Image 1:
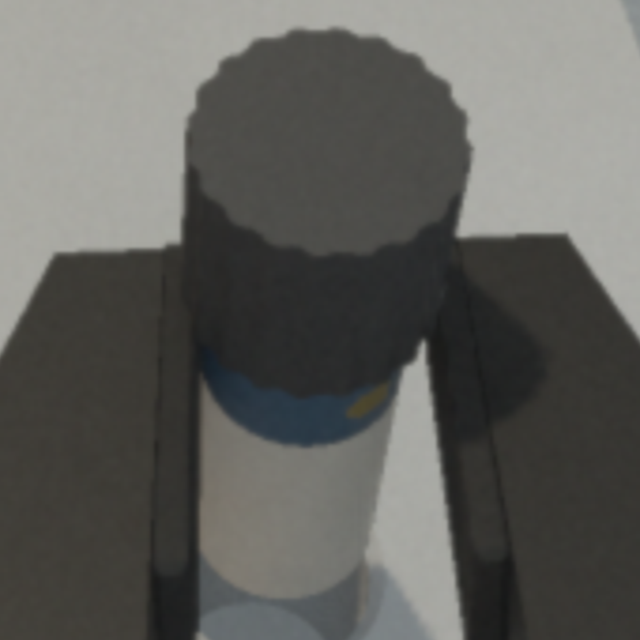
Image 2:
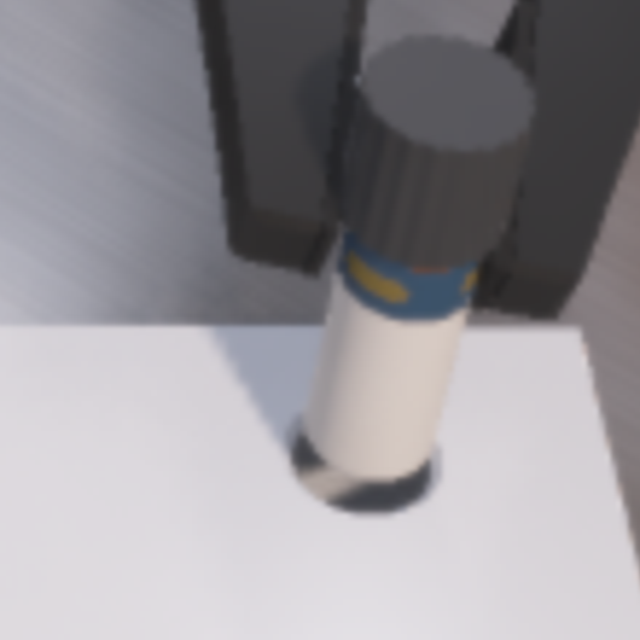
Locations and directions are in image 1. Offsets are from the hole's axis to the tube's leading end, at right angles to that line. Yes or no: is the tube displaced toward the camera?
No
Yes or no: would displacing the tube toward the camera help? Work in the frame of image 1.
Yes
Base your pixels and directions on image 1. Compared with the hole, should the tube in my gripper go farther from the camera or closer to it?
It should go closer to the camera.
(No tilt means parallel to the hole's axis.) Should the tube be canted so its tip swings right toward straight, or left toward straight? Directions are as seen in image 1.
Left
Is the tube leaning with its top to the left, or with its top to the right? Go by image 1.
Top to the left
